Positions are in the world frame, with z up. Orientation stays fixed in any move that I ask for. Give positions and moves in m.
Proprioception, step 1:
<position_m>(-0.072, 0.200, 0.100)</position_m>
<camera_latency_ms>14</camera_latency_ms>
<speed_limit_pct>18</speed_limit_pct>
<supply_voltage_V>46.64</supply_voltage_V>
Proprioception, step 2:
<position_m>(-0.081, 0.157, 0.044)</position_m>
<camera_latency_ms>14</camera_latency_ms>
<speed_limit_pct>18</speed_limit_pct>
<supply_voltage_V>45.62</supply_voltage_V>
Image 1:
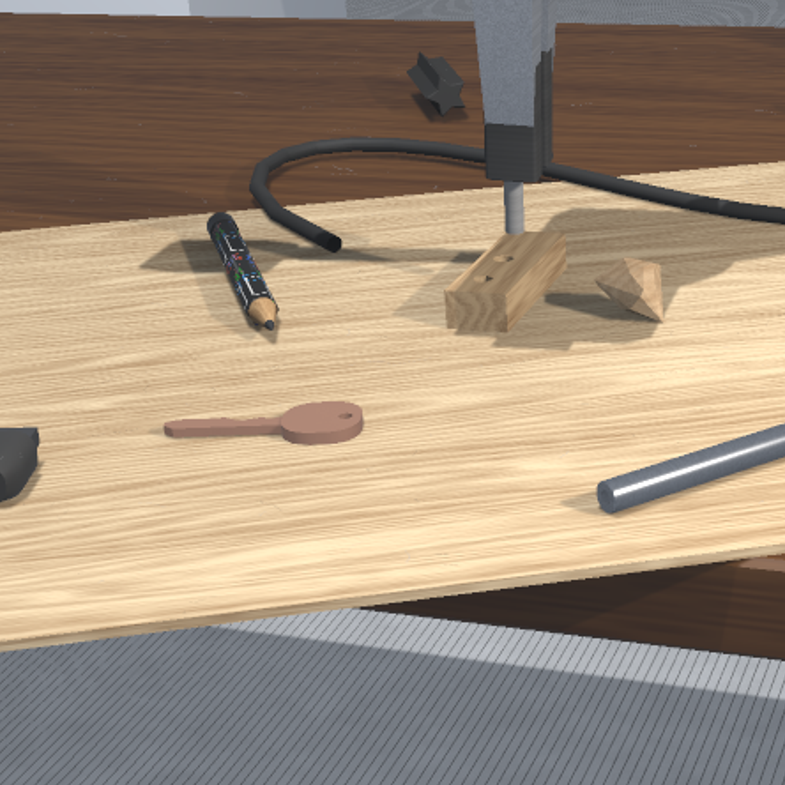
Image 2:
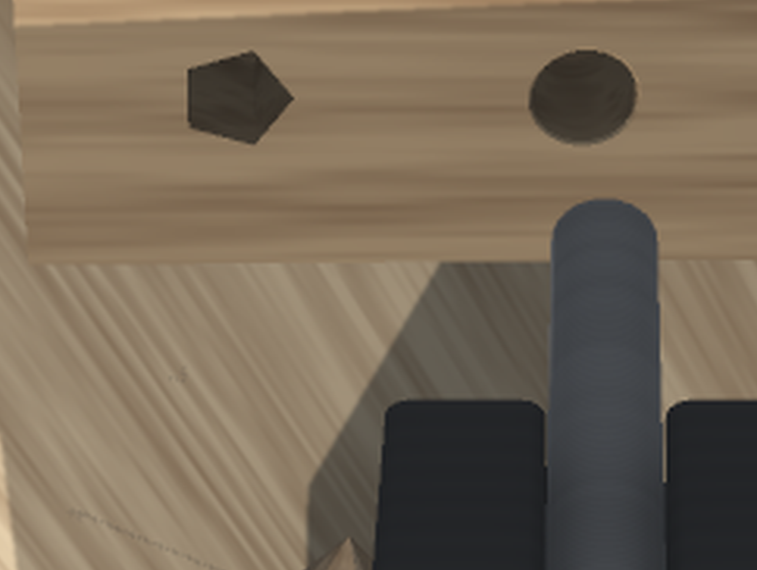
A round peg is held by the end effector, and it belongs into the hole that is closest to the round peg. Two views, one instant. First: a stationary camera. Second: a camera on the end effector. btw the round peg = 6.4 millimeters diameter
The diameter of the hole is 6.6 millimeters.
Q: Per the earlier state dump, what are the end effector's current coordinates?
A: (-0.081, 0.157, 0.044)
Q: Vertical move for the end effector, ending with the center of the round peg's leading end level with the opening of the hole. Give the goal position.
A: (-0.081, 0.157, 0.034)
